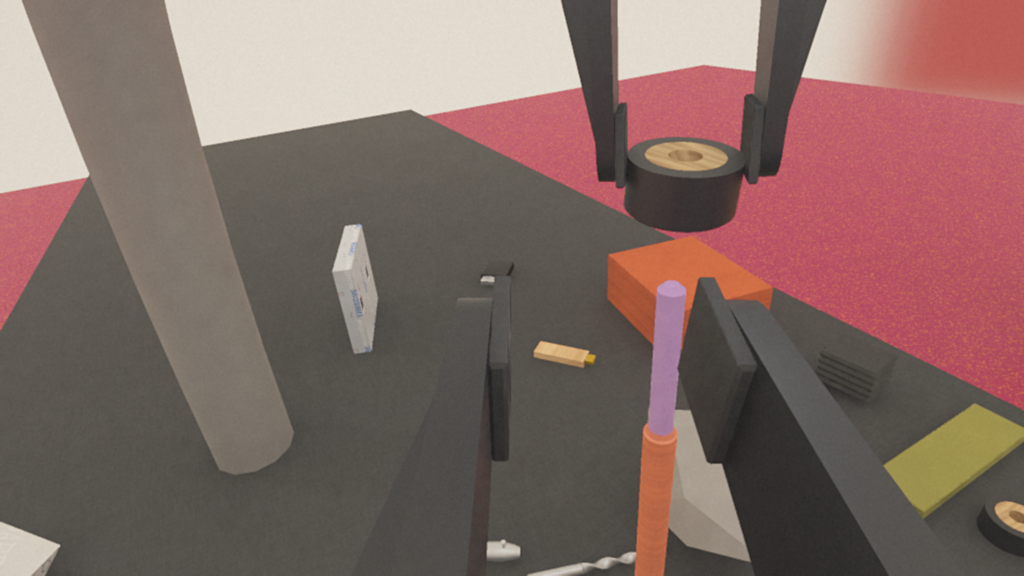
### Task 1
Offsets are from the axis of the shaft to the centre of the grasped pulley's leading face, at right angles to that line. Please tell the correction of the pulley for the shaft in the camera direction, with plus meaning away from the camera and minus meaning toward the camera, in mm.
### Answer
+2.1 mm
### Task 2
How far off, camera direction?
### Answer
2.1 mm too close to the camera.
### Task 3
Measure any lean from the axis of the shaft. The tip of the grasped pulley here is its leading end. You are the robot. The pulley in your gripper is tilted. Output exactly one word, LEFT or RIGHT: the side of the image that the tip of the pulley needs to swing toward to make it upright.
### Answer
RIGHT
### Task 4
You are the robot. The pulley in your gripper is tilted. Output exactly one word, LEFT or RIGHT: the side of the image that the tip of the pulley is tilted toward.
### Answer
LEFT
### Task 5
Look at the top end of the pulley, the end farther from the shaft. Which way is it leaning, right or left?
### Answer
Right
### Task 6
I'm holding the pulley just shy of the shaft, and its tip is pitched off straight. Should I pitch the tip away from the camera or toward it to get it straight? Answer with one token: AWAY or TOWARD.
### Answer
TOWARD
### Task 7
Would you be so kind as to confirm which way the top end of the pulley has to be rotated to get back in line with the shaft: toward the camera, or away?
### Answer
Away
